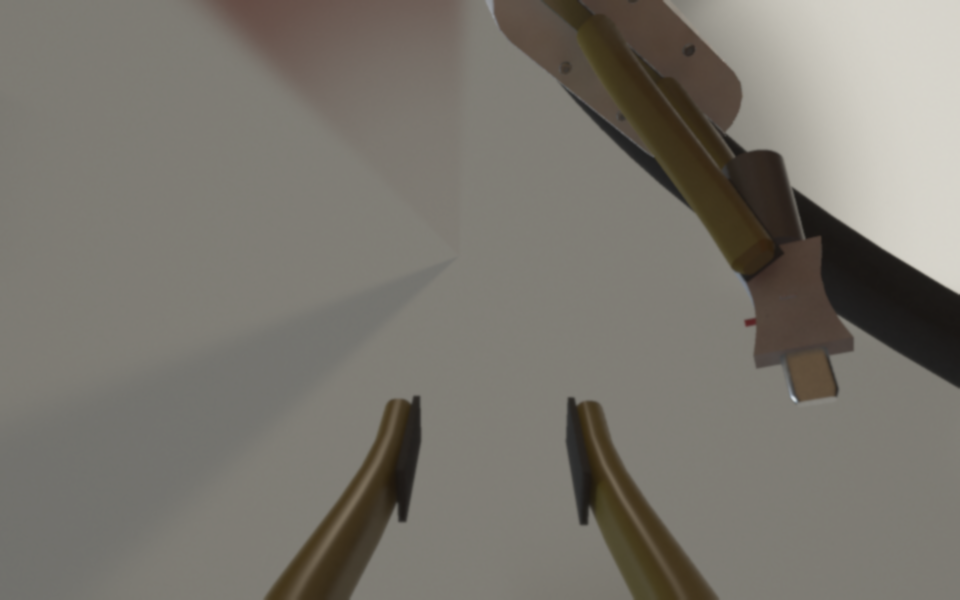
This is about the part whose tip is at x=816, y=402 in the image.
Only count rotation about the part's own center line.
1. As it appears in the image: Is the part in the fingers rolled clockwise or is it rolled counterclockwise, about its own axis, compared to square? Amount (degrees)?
25 degrees clockwise
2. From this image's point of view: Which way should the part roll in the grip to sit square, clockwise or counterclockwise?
Counterclockwise
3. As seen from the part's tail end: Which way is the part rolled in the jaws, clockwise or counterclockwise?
Counterclockwise
